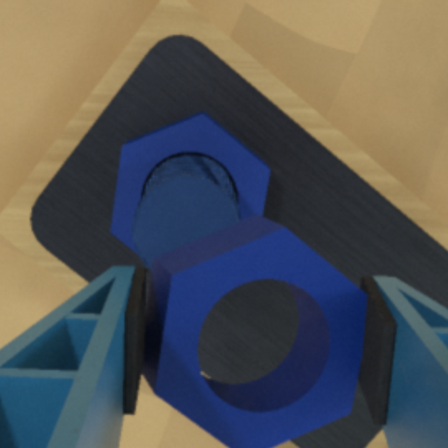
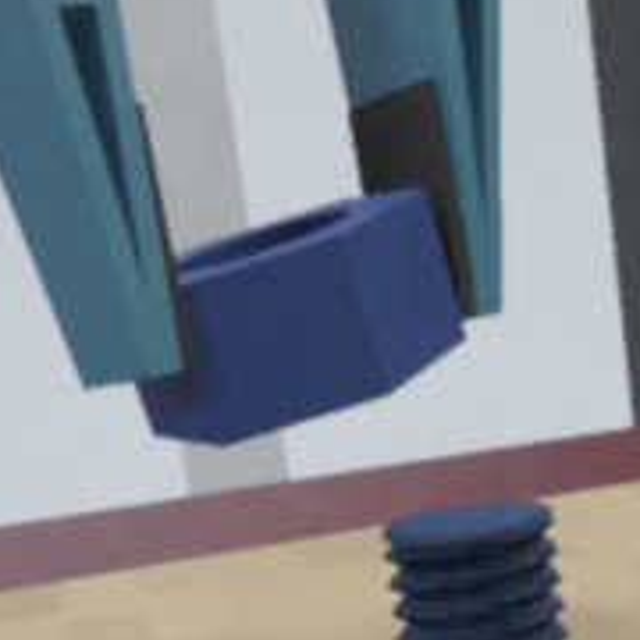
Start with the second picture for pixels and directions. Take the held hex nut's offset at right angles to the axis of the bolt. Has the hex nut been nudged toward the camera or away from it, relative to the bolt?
Away from it
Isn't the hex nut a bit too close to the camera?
No
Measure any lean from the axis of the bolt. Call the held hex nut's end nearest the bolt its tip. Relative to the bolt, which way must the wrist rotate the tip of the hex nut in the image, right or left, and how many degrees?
Left, 9 degrees
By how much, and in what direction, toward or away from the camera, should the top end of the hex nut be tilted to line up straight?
8° away from the camera
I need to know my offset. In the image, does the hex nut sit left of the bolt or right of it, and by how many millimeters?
Left of it, 12 mm
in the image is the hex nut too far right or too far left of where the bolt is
too far left
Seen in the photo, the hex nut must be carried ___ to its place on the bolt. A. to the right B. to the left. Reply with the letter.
A
